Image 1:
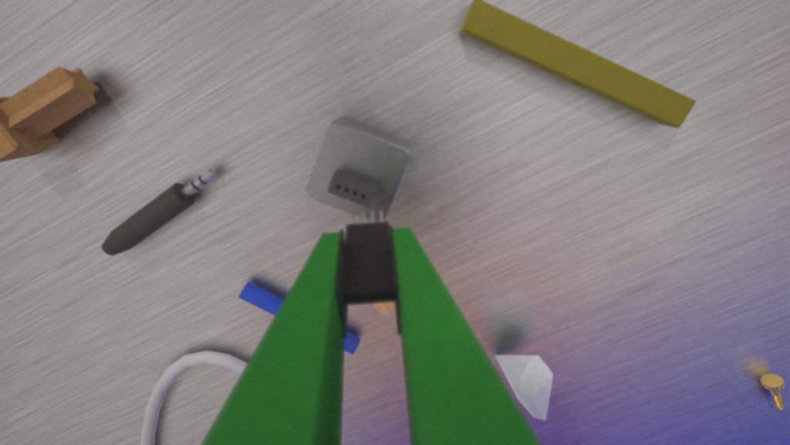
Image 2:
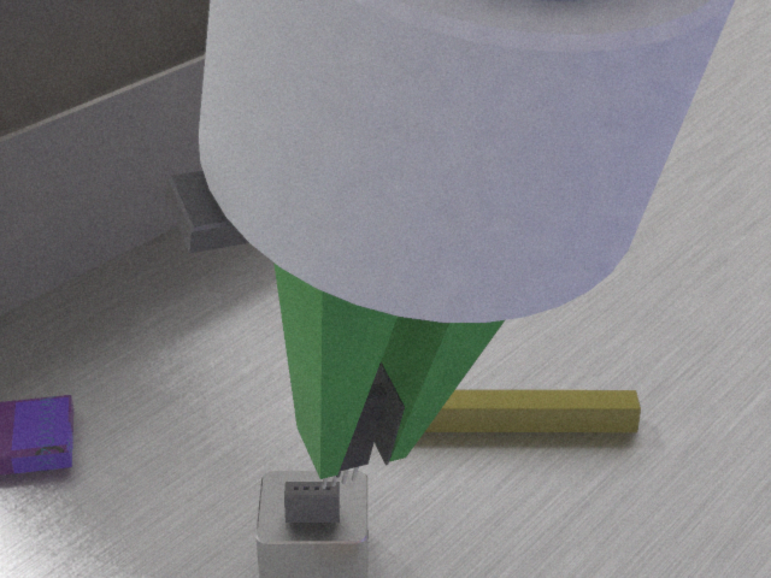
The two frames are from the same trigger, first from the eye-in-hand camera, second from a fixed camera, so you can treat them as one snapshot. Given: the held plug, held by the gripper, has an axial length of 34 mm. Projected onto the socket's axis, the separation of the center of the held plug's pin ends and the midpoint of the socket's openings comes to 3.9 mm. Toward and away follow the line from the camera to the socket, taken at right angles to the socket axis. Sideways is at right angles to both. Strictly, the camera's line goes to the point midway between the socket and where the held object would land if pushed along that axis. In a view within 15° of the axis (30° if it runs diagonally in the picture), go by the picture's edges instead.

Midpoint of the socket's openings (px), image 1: (351, 192)
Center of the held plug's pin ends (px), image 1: (367, 212)
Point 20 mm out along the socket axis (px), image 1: (341, 213)
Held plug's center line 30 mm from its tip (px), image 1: (368, 285)
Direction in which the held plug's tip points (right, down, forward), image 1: [-0.07, -0.57, 0.82]
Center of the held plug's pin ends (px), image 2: (338, 483)
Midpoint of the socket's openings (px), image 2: (311, 488)
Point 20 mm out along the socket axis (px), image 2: (309, 424)
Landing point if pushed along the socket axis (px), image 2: (338, 496)
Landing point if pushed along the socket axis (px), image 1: (368, 208)
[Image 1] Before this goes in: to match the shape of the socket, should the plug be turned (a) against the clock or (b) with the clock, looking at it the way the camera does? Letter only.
b
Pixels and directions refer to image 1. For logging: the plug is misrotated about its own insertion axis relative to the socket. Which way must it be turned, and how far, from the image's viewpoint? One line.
clockwise 24 degrees
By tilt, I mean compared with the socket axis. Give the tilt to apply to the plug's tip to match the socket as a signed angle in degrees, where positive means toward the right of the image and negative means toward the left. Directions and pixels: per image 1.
+9°
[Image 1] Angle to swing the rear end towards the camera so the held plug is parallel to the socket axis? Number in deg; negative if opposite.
+12
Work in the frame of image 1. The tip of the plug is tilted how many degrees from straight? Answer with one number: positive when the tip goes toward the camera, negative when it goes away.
+12°
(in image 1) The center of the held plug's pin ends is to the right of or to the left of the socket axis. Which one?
Right
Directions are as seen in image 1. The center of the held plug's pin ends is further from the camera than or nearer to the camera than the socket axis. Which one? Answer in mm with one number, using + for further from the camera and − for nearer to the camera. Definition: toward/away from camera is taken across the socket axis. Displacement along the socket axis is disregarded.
+2.9
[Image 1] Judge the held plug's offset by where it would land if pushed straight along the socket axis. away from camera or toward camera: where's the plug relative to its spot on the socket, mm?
away from camera, 2.9 mm
